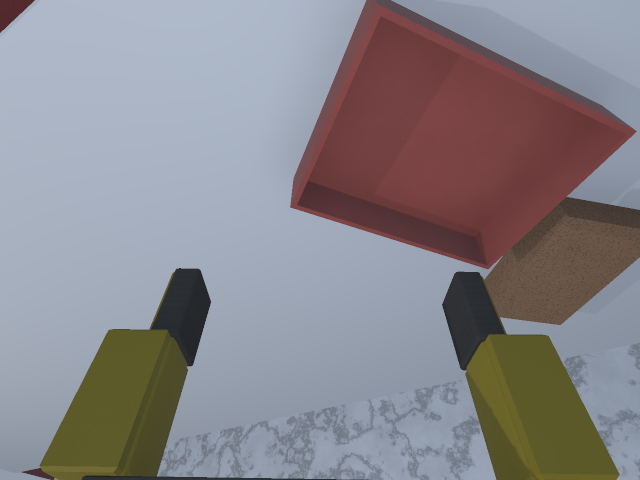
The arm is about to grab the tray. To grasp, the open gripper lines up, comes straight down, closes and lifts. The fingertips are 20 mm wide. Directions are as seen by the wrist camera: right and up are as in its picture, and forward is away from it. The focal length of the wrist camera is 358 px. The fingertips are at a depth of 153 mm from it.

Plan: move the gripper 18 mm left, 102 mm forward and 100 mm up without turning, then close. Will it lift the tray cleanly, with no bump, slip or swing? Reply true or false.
true
